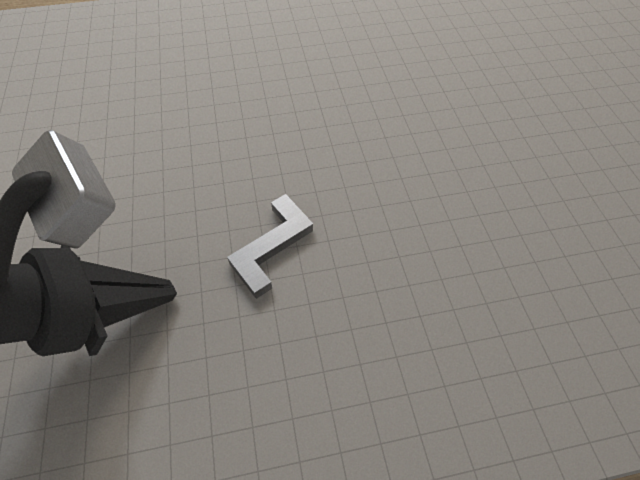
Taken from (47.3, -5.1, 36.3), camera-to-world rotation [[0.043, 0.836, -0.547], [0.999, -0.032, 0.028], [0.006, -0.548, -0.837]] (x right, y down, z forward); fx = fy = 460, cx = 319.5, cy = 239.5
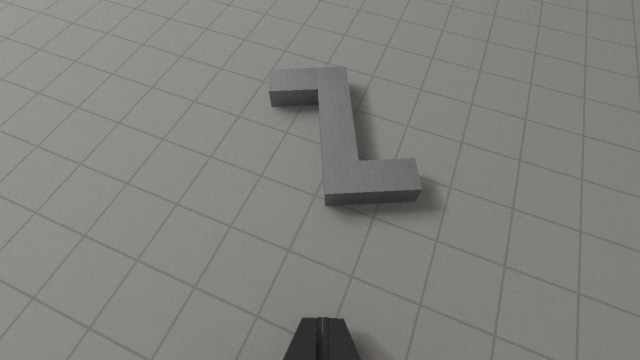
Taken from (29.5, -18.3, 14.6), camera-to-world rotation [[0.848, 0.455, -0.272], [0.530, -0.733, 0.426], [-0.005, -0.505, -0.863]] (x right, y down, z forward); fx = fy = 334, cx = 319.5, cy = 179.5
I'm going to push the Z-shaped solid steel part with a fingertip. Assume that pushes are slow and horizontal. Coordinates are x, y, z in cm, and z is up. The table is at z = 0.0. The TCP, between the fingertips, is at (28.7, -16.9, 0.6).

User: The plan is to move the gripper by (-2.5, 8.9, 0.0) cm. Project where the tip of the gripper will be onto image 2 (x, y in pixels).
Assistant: (372, 141)

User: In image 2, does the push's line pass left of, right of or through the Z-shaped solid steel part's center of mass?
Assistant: Right of it

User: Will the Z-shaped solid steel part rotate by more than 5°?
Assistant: Yes.

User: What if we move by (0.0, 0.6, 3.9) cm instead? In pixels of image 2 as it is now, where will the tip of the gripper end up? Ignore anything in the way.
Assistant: (334, 288)

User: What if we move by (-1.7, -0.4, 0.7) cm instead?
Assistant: (280, 306)

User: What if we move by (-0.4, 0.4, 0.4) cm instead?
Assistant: (319, 308)
